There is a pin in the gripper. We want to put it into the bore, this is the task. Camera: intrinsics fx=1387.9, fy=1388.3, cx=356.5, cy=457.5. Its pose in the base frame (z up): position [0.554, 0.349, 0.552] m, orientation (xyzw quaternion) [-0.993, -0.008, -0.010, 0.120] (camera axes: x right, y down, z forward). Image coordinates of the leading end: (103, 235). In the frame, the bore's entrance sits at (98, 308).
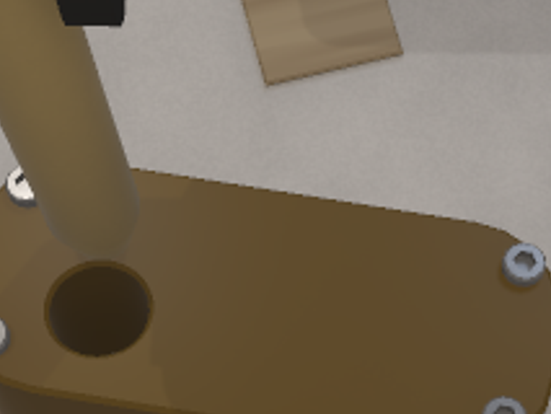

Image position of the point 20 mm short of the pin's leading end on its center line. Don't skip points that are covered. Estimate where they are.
(67, 145)

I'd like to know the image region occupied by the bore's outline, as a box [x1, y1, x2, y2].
[48, 264, 148, 354]

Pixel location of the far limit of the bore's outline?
(86, 266)

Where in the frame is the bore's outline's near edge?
(111, 352)

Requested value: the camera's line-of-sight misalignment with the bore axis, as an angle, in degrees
27

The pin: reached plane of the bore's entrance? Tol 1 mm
yes

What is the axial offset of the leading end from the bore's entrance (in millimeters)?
0.4

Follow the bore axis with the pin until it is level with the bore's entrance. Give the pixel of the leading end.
(103, 236)

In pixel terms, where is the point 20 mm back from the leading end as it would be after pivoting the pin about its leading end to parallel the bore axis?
(78, 142)

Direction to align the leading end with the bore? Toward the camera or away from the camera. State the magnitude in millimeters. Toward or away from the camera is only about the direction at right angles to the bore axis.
9.1 mm toward

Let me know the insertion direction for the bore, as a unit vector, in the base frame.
[-0.02, -0.11, -0.99]

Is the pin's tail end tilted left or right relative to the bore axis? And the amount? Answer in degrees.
3° left

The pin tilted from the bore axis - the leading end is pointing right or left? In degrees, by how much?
3° right

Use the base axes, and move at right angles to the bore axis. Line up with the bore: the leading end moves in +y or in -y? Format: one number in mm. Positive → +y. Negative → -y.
-9.5

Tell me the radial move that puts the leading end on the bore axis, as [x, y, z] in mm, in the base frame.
[0.1, -9.5, 1.0]

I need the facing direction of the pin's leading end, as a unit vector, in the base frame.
[0.04, -0.09, -0.99]

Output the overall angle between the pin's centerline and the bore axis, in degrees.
3
